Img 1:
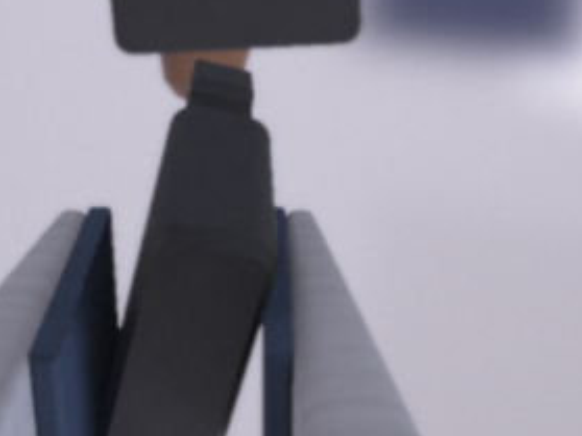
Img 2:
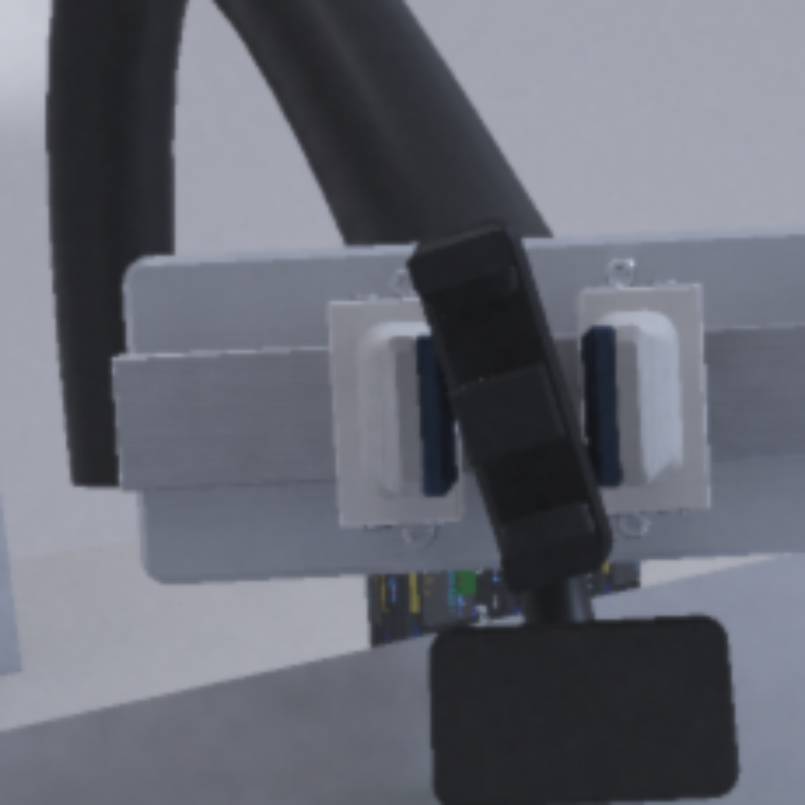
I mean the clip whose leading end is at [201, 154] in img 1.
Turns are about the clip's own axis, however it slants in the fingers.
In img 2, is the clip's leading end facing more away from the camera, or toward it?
toward
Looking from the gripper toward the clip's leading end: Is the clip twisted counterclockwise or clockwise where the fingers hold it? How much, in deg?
clockwise, 14.4°
